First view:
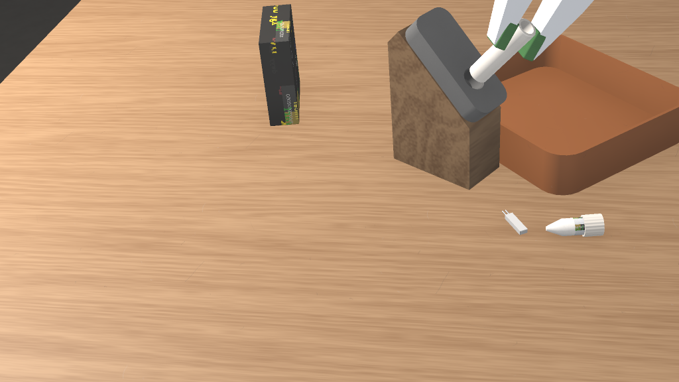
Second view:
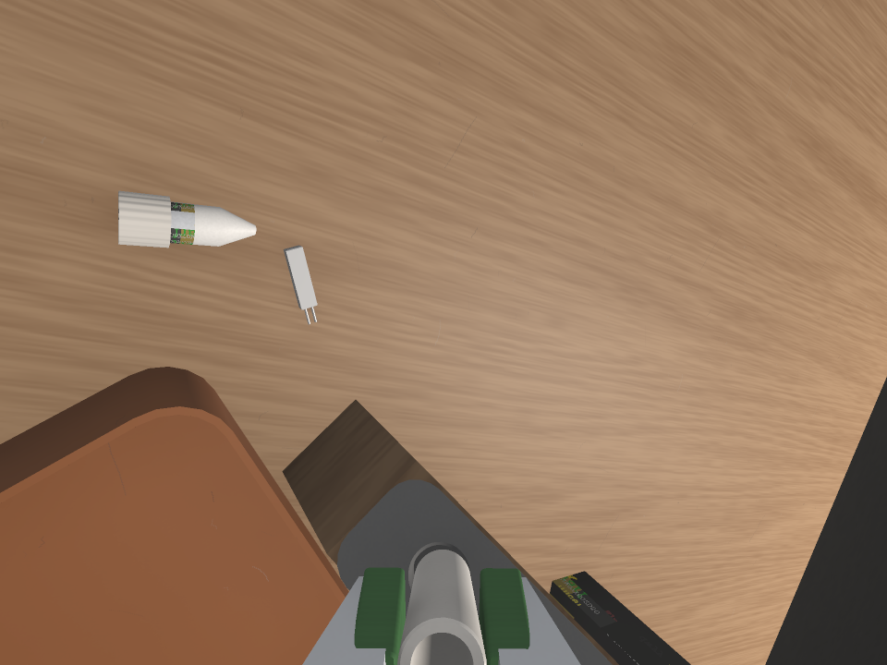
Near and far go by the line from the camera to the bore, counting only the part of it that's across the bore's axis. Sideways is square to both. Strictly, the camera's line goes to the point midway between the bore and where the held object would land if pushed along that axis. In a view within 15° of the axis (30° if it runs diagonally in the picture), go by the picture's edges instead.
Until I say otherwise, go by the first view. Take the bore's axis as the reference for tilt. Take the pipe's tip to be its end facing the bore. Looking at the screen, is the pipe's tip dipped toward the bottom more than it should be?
Yes

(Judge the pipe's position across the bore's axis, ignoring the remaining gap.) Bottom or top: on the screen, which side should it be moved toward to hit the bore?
bottom

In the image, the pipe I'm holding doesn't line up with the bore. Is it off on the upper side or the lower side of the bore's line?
upper

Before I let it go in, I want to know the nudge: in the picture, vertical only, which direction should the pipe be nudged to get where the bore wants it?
Down

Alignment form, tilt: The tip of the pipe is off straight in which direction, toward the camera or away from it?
The tip is off straight by 4.2° toward the camera.
